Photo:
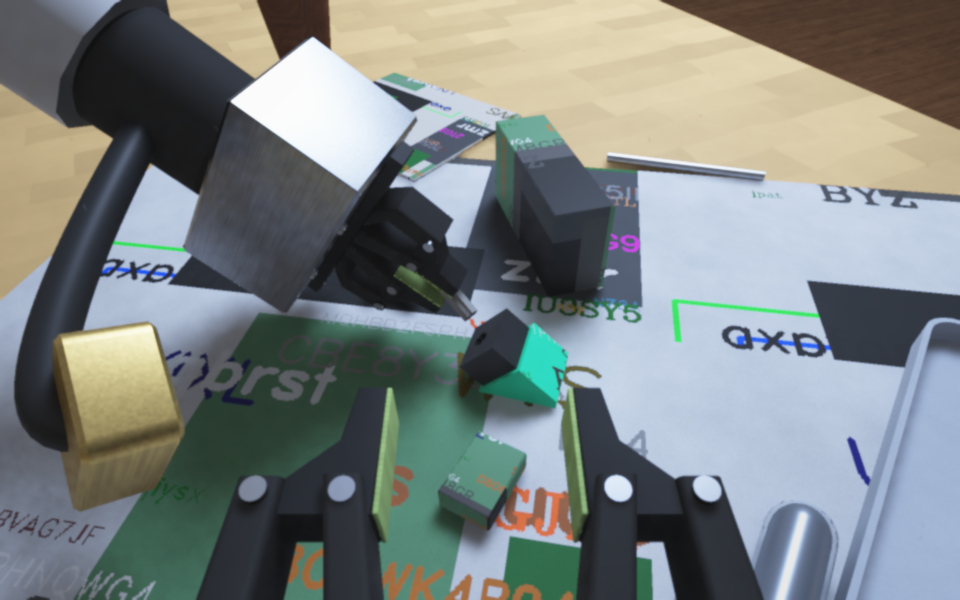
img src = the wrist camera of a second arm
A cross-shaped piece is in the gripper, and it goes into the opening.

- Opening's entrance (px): [480, 339]
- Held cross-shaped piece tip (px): [471, 315]
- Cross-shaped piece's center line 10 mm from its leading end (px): [456, 299]
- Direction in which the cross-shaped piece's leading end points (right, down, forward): [0.65, 0.74, -0.17]
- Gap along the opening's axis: 0.8 cm
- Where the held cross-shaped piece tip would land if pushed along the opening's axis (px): [484, 327]
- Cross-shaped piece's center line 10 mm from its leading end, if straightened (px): [454, 301]
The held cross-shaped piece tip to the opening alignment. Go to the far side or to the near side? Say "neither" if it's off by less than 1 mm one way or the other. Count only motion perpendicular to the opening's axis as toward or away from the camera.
Near side
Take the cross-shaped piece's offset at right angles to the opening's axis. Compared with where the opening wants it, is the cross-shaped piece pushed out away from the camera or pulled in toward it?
Pushed out
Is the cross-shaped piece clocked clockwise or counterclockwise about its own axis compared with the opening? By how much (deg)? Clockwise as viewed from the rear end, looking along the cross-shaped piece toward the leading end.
Hard to tell from this view: somewhere between 16° clockwise and 12° counterclockwise. A closer look or another angle would help.
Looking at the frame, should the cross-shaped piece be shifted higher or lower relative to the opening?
Lower
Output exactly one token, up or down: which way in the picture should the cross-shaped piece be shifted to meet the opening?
down
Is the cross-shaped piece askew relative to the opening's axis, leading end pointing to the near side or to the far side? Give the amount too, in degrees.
Near side, 27°
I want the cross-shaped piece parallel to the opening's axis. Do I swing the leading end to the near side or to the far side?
Far side
